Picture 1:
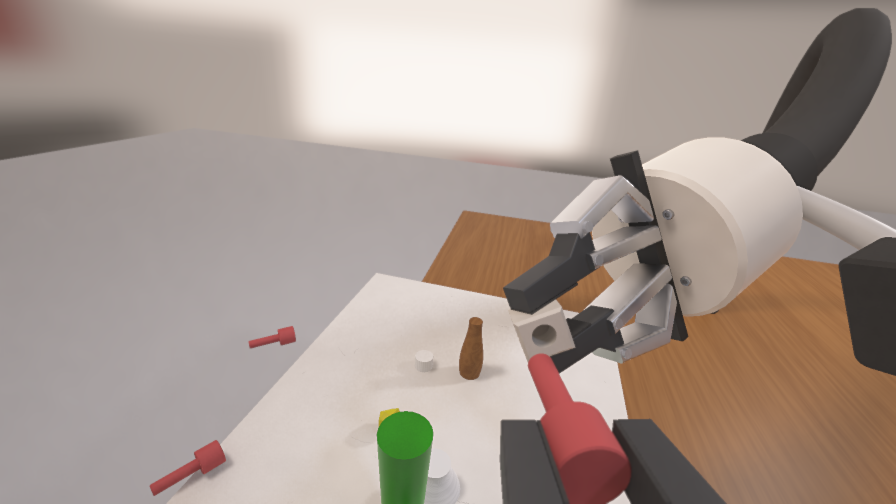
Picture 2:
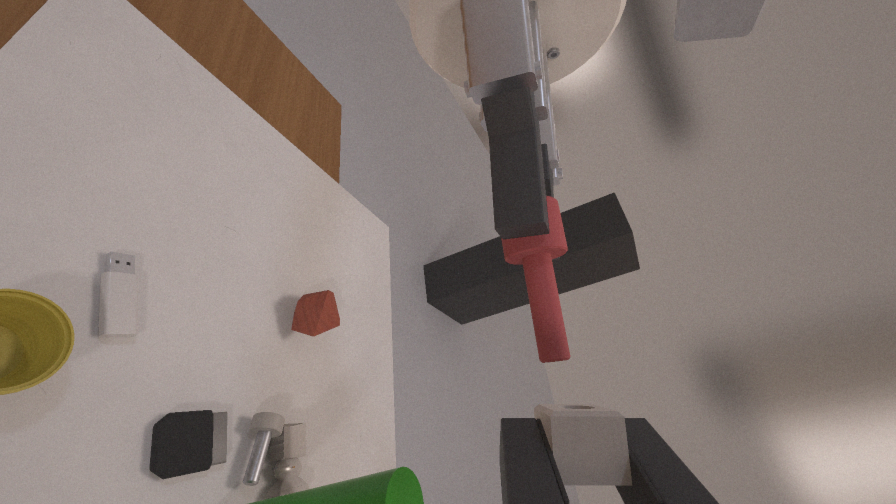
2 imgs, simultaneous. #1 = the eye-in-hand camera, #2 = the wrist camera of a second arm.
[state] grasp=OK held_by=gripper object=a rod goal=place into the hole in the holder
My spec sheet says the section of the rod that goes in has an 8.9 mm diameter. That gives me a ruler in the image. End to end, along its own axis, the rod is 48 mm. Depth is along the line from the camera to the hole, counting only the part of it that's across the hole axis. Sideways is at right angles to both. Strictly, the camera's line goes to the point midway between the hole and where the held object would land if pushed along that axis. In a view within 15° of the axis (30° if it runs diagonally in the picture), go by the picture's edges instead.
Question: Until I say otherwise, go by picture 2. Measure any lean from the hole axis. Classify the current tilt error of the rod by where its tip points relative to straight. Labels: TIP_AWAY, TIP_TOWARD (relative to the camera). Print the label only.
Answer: TIP_AWAY
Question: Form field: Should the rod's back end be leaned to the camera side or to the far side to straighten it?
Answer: The back end should be leaned 2.4° to the far side.
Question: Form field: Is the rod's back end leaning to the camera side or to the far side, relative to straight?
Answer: The back end leans 2.4° to the camera side.
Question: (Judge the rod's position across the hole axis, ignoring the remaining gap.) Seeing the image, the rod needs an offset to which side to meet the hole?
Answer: The right
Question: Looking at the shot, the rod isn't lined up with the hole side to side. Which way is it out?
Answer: Left
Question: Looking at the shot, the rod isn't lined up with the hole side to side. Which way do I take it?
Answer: Right
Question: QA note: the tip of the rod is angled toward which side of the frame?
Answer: Right
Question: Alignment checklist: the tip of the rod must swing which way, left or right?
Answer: left
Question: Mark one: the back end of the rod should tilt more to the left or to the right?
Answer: right
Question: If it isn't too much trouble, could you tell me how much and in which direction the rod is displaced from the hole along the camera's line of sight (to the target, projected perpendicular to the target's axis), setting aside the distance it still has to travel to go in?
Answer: 4.6 mm away from the camera
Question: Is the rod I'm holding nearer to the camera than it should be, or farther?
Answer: It's farther than it should be.
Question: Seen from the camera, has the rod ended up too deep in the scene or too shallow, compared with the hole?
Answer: Too deep
